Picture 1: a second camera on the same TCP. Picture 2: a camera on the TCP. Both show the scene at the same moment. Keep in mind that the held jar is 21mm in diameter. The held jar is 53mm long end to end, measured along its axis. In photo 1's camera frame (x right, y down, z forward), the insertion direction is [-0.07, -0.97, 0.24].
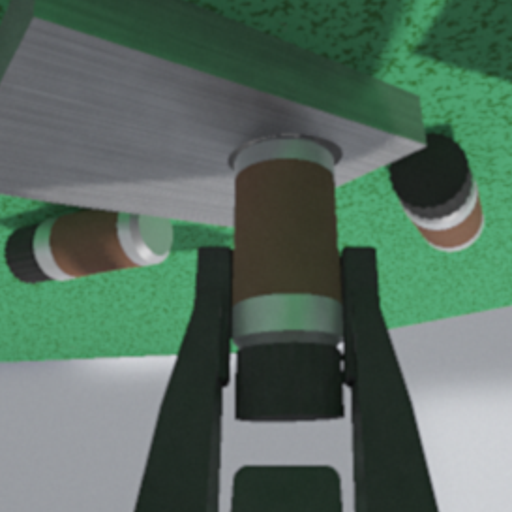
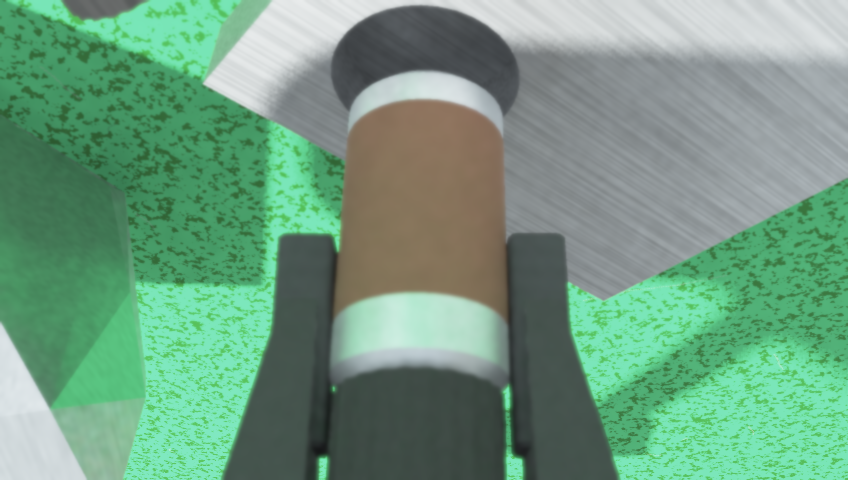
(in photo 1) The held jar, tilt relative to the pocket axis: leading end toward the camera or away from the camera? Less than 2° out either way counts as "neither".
Away
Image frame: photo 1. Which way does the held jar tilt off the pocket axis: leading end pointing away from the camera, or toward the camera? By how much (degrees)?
Away, 6.6°
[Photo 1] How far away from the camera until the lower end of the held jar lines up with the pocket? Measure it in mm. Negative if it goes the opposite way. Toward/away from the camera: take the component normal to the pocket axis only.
4.6
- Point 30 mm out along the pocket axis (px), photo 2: [406, 263]
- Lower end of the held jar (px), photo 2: [426, 110]
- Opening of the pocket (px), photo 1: [285, 159]
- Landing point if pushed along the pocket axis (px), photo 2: [426, 104]
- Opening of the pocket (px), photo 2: [424, 80]
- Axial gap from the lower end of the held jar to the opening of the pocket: 1.2 mm
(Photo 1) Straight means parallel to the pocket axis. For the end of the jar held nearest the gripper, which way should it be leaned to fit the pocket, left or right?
right
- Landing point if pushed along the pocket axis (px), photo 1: [283, 151]
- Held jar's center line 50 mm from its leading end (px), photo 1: [289, 399]
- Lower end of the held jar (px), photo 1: [284, 156]
